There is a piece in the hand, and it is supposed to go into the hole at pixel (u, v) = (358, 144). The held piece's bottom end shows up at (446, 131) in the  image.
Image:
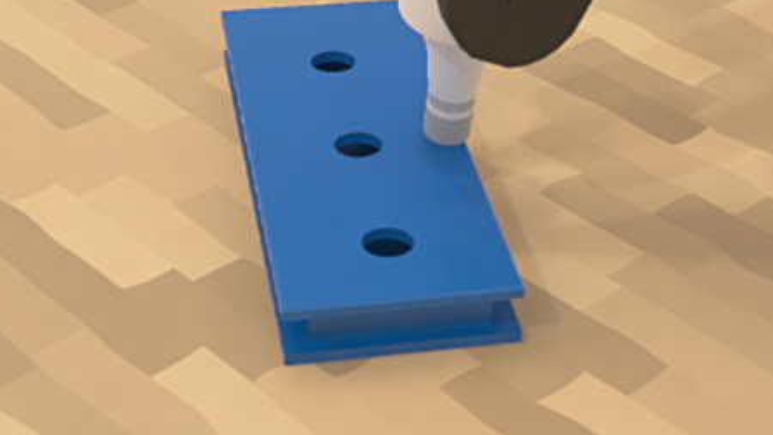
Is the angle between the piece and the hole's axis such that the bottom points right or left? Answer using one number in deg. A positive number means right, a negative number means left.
-5
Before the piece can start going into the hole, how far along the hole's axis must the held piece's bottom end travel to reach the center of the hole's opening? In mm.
1 mm
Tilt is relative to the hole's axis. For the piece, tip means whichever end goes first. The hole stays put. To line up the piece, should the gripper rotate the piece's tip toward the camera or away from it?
Rotate the tip 7° toward the camera.
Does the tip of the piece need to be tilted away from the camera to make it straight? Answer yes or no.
no
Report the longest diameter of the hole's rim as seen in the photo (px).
49 px
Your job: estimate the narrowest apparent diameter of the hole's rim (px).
25 px
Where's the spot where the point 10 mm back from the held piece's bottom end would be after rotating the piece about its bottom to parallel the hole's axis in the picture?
(448, 64)
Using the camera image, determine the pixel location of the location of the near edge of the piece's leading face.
(446, 145)
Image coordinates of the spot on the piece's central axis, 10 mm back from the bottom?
(455, 69)
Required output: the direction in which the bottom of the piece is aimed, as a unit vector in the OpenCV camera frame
[-0.12, 0.66, 0.74]
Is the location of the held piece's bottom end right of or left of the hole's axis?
right
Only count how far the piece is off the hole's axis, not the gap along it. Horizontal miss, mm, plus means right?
12 mm
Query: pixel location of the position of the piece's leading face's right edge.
(469, 133)
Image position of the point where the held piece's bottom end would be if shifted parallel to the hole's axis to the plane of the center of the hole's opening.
(446, 135)
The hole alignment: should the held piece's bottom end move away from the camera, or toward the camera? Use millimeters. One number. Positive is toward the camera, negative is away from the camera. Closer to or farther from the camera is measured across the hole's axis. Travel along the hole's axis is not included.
3
